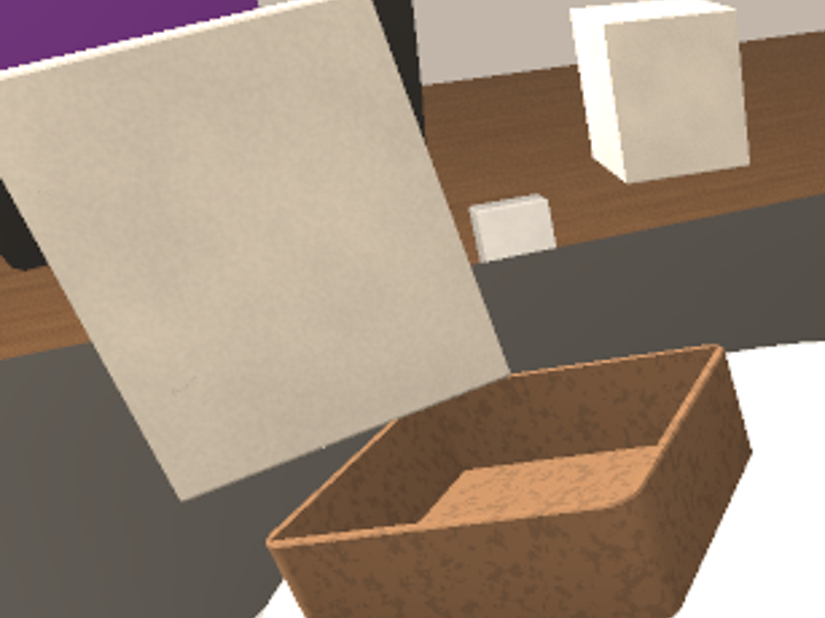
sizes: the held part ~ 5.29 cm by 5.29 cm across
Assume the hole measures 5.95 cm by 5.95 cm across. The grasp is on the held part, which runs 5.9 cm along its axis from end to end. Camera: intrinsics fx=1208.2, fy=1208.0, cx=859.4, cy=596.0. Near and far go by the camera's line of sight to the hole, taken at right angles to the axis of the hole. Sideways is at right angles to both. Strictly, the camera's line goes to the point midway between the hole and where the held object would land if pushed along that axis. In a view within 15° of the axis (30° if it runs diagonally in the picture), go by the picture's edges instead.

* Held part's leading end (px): (322, 399)
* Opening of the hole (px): (513, 435)
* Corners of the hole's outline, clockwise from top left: (269, 541), (431, 388), (718, 346), (624, 497)
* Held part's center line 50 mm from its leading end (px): (183, 99)
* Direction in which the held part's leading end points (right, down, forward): [0.20, 0.83, 0.51]
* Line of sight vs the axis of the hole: 71 degrees
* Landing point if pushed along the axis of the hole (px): (346, 452)
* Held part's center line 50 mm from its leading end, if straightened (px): (183, 99)

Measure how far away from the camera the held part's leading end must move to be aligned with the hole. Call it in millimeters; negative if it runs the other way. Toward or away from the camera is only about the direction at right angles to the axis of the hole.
-20.6

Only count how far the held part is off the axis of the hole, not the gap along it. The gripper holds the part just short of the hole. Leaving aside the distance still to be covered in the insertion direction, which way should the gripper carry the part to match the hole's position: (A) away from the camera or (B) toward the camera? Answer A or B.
B
